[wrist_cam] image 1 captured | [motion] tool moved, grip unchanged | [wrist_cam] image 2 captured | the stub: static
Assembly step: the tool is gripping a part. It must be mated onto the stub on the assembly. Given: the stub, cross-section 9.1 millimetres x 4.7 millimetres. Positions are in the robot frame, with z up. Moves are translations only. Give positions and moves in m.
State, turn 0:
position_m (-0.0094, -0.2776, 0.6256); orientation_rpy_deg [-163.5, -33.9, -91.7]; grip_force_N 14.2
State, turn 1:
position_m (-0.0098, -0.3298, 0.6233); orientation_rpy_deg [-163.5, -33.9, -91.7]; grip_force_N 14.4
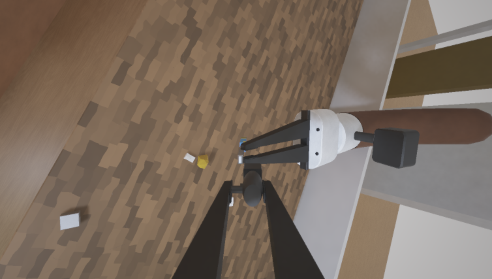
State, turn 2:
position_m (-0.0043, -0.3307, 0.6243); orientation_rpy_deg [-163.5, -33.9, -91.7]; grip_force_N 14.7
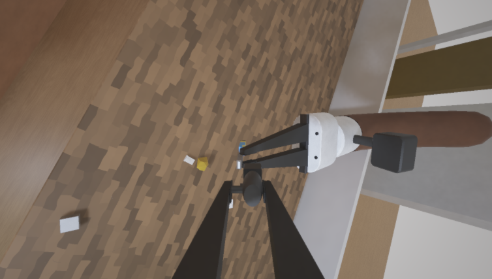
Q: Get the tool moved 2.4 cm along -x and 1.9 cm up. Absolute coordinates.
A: (-0.0283, -0.3307, 0.6433)
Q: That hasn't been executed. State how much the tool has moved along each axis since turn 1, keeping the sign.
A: (0.0055, -0.0009, 0.0010)
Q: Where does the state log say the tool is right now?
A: (-0.0043, -0.3307, 0.6243)
